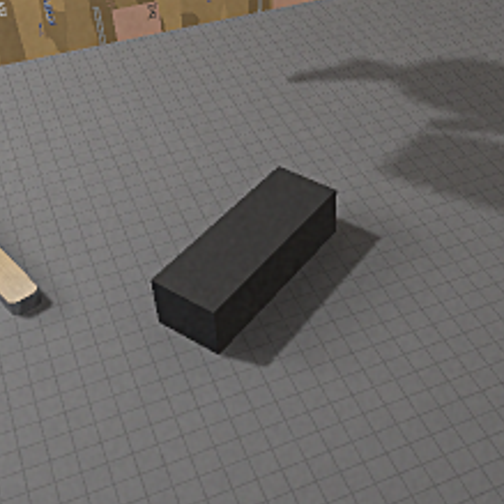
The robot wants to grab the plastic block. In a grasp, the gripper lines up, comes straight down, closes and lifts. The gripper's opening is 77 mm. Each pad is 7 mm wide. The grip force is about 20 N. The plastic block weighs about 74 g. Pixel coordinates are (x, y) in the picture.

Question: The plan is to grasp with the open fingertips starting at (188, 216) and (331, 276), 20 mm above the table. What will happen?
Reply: It's held firmly, and lifts cleanly.
